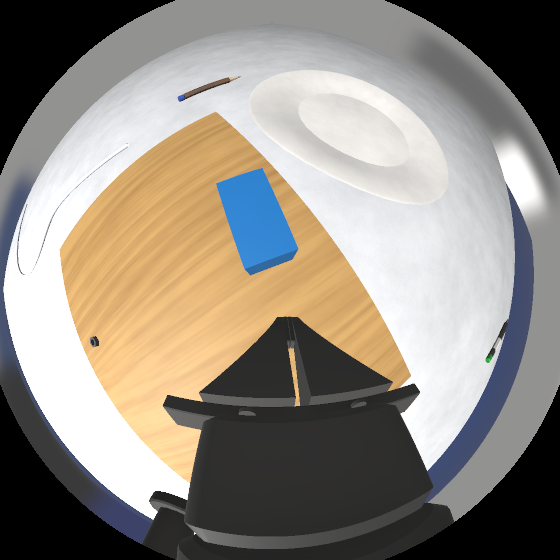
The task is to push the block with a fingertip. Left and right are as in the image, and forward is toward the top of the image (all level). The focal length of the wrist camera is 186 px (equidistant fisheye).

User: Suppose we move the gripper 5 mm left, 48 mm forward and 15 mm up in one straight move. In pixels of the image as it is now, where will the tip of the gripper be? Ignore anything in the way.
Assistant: (279, 237)

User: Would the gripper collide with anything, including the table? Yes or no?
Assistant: Yes

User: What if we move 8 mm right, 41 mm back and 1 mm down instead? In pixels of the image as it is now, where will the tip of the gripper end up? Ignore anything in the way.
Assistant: (299, 379)
